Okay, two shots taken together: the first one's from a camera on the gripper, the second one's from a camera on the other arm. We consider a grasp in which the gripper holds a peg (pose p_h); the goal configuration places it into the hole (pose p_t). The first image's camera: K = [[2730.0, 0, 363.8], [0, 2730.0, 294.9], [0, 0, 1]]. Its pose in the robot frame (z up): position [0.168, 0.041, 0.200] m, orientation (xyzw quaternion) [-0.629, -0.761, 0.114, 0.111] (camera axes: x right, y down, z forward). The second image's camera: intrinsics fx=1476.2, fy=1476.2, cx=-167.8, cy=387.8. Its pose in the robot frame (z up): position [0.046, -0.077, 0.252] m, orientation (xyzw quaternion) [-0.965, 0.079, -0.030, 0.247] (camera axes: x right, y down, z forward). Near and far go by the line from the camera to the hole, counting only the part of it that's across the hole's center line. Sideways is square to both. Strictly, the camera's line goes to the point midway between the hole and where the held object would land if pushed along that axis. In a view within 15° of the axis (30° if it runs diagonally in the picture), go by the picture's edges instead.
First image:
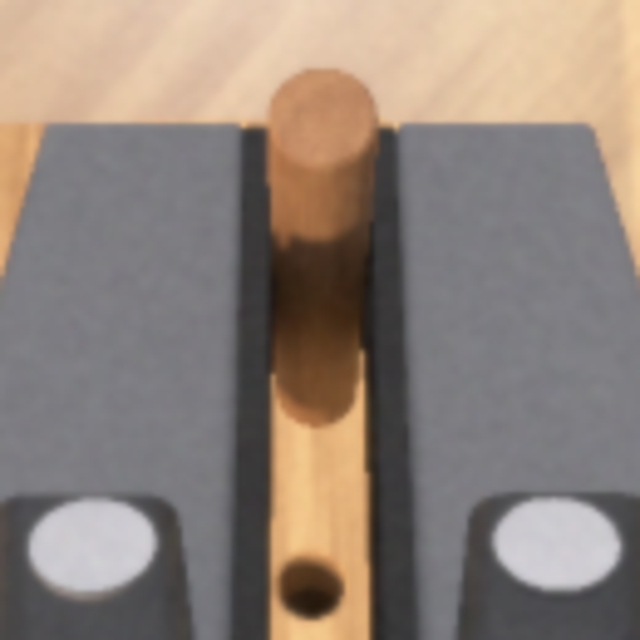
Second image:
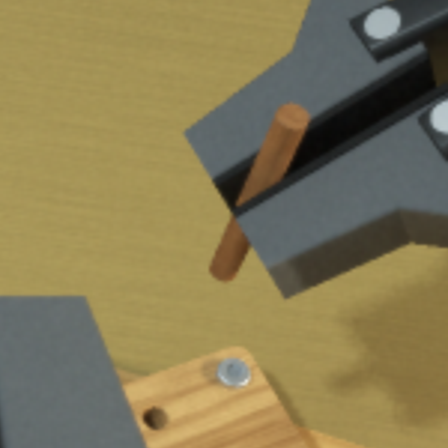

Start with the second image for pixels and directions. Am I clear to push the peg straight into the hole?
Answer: Yes. It's lined up and straight, so slide it straight in.
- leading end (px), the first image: (316, 388)
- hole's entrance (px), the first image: (311, 585)
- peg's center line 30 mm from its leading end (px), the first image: (321, 180)
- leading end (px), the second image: (223, 270)
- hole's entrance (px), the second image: (155, 417)
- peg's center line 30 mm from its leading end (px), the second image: (278, 148)
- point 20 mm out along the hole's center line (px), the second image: (180, 362)
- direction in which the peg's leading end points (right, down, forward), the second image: [-0.02, 0.48, 0.88]
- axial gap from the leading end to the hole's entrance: 48.2 mm
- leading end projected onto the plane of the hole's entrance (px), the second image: (155, 417)
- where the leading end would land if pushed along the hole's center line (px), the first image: (309, 586)
